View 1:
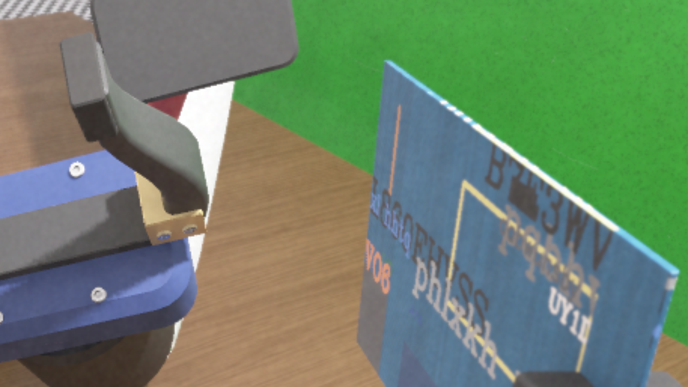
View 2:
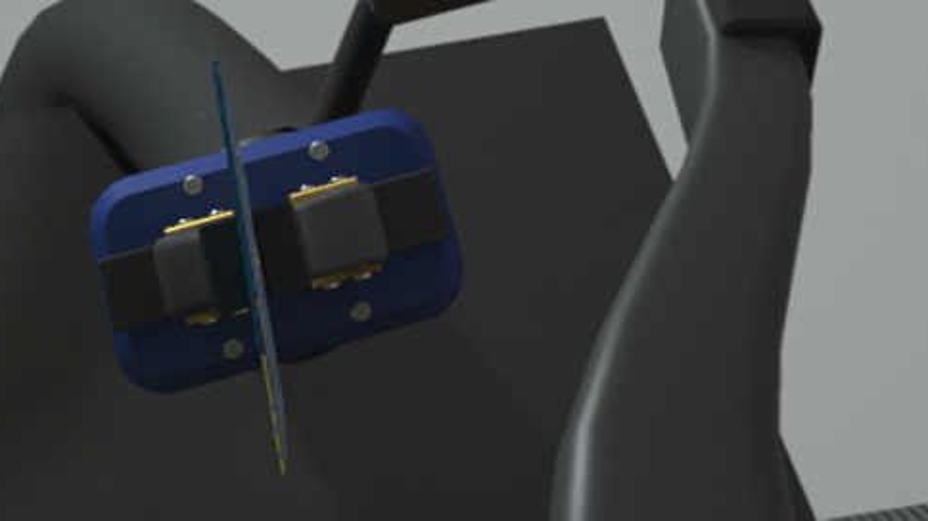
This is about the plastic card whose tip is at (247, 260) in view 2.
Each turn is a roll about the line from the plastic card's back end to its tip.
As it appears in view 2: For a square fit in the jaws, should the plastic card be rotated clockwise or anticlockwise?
anticlockwise
